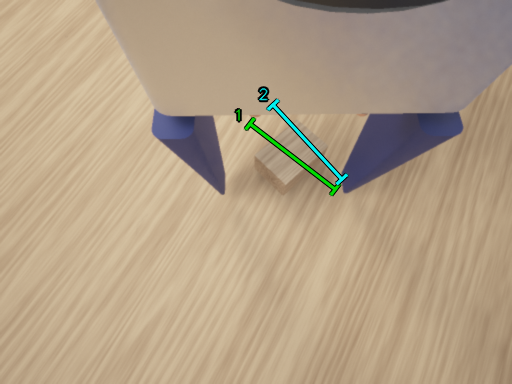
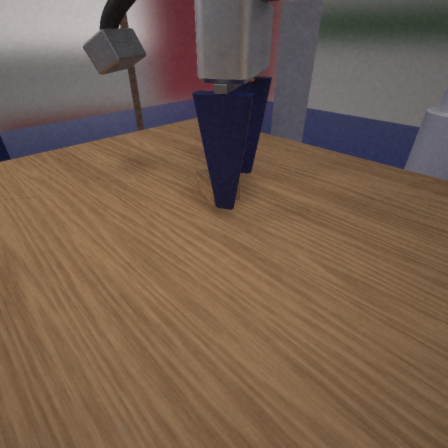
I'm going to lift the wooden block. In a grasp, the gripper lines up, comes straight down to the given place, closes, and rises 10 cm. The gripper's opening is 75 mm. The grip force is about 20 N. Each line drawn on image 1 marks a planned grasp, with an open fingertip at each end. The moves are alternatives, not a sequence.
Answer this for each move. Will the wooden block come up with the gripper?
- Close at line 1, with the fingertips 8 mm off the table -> Yes
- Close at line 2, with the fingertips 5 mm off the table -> Yes
